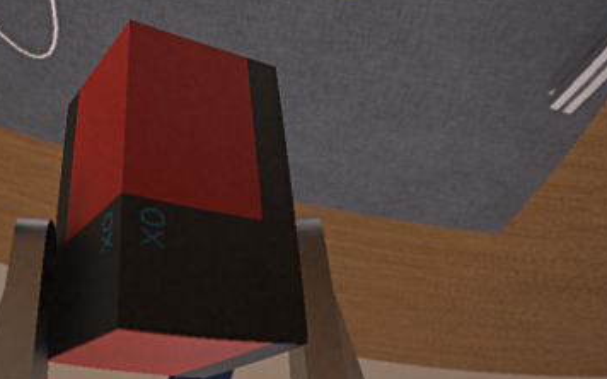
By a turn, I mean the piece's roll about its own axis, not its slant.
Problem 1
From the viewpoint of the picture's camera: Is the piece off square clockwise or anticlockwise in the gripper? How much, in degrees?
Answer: Clockwise, 27.4 degrees
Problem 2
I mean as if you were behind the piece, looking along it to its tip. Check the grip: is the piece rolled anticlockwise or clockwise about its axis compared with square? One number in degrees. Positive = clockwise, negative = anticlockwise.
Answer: 27.4
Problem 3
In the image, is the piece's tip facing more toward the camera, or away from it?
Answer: Away
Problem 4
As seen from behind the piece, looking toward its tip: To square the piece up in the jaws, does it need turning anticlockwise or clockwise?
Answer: Anticlockwise
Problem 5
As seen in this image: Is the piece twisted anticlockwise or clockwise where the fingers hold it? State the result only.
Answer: Clockwise
